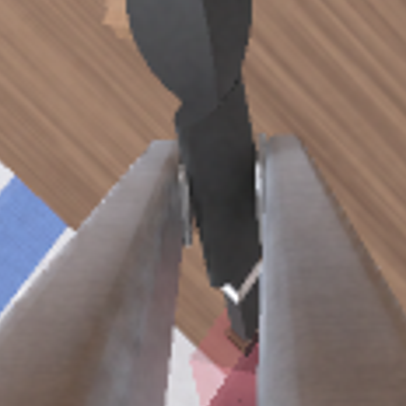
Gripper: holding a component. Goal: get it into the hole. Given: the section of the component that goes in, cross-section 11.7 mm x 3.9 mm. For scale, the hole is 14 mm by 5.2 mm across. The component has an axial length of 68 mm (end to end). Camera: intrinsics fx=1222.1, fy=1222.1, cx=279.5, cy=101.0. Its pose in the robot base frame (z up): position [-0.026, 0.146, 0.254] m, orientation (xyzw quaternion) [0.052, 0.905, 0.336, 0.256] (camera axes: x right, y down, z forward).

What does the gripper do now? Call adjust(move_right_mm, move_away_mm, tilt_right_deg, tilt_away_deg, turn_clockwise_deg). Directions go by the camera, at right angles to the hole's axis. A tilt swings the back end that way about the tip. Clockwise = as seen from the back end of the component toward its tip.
adjust(-0.1, -0.1, 0, 0, 0)
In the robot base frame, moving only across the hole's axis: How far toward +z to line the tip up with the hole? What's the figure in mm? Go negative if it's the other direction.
0.1
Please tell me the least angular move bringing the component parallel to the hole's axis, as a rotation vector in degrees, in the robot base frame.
[0, 0, 0]
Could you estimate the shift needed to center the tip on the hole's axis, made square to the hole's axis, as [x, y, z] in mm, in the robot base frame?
[0.0, 0.0, 0.1]
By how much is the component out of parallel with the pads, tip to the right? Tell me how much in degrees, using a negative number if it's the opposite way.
5.7
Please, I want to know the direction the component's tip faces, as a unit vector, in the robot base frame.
[0.07, 0.99, 0.15]
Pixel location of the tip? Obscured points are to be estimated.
(253, 317)
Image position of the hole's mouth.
(253, 320)
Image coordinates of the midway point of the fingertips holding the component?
(227, 164)
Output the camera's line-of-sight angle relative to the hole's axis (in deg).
49.6
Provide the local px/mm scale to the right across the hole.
6.6
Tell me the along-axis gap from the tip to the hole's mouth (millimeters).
0.6
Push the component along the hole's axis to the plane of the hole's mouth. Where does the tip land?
(253, 320)
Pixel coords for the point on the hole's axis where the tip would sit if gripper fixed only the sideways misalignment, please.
(252, 317)
